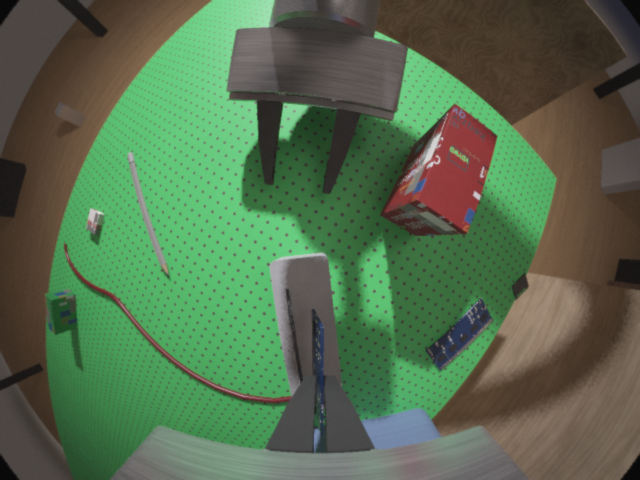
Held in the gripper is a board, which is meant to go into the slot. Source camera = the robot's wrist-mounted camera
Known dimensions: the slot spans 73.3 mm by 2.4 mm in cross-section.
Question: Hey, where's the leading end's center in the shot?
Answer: [313, 361]

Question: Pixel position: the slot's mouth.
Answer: [294, 340]

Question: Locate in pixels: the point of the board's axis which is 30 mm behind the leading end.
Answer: [321, 387]

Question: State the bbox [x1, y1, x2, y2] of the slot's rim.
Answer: [285, 290, 303, 383]

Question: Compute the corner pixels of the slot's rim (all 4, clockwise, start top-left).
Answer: [285, 290], [288, 290], [303, 382], [300, 383]

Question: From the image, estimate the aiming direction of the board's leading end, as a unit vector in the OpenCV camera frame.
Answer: [-0.16, 0.01, 0.99]

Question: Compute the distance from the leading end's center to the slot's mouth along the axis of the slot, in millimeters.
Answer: 14.2 mm

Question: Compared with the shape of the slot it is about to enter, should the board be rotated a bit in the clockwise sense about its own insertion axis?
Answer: No

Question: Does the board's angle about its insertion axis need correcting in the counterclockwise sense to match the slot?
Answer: Yes.

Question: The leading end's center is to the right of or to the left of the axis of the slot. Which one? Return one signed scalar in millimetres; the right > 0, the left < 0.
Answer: 14.4

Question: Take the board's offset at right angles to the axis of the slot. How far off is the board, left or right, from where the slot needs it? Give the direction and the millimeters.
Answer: 14.4 mm right

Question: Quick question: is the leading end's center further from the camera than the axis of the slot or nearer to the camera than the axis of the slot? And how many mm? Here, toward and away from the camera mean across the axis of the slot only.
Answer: further, 6.8 mm

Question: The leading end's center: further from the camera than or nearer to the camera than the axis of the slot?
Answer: further

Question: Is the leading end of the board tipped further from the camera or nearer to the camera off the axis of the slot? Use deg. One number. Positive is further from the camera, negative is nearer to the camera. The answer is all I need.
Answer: 2

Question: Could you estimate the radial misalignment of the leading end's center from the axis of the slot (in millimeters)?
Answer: 15.9 mm
